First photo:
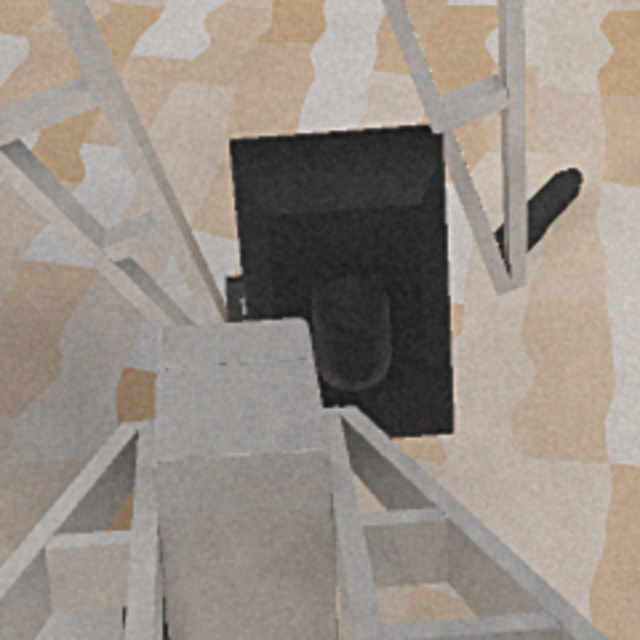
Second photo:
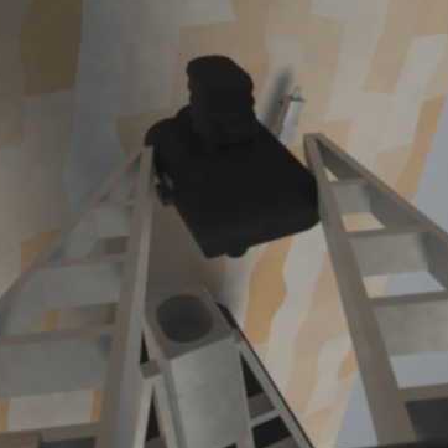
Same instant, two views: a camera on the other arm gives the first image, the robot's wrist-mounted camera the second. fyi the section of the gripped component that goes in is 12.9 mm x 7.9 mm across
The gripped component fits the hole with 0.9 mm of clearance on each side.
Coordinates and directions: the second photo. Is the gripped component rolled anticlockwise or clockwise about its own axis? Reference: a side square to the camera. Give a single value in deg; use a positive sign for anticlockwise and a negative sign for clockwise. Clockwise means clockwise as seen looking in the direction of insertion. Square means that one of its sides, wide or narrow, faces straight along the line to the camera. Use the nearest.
18
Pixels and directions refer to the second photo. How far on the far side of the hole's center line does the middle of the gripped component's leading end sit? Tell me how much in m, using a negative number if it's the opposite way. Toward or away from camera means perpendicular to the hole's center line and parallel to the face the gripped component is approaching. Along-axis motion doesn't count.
0.003
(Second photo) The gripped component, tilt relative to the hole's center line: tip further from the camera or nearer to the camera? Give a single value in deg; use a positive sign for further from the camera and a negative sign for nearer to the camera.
1
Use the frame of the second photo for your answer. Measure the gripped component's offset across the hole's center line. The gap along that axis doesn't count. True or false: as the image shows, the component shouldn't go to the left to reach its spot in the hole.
False
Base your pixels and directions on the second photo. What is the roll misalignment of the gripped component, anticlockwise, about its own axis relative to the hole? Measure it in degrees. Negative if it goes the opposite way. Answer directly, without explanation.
-2
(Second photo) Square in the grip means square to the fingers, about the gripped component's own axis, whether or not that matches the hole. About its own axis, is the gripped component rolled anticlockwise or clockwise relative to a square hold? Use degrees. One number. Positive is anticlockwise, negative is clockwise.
18
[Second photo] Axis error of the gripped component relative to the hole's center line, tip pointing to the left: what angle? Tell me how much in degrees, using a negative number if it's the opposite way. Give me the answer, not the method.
2
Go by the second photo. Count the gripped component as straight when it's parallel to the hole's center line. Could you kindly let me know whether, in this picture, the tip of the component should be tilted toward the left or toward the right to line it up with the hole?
The tip should be tilted toward the right.
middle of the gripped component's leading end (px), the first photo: (354, 355)
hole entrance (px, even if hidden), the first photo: (239, 413)
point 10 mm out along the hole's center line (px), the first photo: (235, 367)
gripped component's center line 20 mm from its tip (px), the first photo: (344, 276)
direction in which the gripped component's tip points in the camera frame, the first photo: [0.04, 0.43, -0.90]
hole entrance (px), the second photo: (184, 317)
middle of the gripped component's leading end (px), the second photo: (233, 249)
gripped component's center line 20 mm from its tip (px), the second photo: (225, 157)
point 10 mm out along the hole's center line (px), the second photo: (176, 274)
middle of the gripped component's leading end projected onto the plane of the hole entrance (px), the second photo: (240, 296)
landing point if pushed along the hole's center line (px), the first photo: (365, 405)
